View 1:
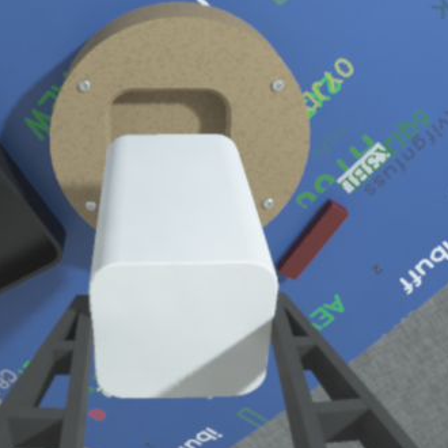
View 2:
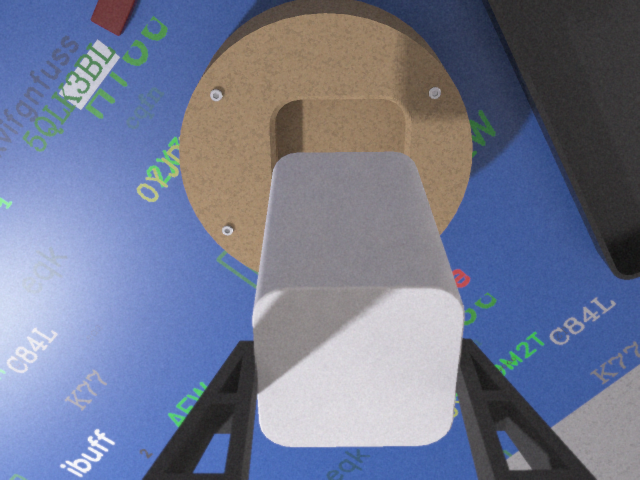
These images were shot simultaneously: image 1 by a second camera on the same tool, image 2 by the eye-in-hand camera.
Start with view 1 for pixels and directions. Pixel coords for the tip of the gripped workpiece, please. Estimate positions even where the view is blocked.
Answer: (171, 193)
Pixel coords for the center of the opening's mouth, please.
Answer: (168, 147)
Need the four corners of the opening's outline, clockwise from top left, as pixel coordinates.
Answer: (108, 93), (227, 92), (222, 197), (112, 198)
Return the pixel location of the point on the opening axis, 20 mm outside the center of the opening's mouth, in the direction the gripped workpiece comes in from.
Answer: (169, 167)
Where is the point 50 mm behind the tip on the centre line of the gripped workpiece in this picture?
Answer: (177, 272)
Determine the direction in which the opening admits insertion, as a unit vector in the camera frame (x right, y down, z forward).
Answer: [-0.01, -0.48, 0.88]
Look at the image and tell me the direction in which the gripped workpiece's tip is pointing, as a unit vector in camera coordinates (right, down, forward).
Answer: [0.00, -0.48, 0.88]
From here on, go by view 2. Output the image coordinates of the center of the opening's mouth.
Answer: (340, 163)
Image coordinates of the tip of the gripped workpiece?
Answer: (344, 217)
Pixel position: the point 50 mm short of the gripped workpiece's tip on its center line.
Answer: (351, 302)
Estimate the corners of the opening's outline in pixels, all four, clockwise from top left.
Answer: (273, 101), (407, 100), (401, 219), (278, 220)
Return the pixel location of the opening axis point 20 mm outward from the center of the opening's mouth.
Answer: (341, 184)
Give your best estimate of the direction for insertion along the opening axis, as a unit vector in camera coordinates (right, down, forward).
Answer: [-0.01, -0.48, 0.88]
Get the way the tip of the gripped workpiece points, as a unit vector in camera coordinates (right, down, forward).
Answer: [-0.01, -0.48, 0.88]
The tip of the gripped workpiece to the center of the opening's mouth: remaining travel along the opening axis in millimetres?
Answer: 44 mm
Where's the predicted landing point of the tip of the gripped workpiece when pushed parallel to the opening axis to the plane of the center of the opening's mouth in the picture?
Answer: (340, 166)
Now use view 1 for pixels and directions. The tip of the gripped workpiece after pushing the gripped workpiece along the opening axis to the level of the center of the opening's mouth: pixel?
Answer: (168, 144)
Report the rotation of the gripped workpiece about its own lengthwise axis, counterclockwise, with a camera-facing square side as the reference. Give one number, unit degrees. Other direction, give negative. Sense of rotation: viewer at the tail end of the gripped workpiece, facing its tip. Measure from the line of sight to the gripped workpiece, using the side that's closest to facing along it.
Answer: -4
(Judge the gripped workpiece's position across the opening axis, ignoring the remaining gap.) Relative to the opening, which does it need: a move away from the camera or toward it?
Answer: away
